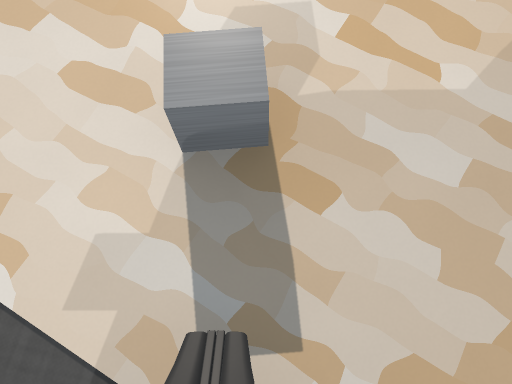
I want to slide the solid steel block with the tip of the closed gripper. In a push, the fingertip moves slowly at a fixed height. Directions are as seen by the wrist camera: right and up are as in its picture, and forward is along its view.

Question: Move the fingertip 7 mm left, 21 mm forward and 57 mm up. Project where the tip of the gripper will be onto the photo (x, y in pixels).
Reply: [196, 92]

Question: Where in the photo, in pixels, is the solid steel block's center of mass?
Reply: [219, 93]

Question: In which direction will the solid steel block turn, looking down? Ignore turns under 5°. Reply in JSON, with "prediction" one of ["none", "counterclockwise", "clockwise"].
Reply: {"prediction": "clockwise"}

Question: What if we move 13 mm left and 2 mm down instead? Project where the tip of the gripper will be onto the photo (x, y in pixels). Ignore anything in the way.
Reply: [153, 351]
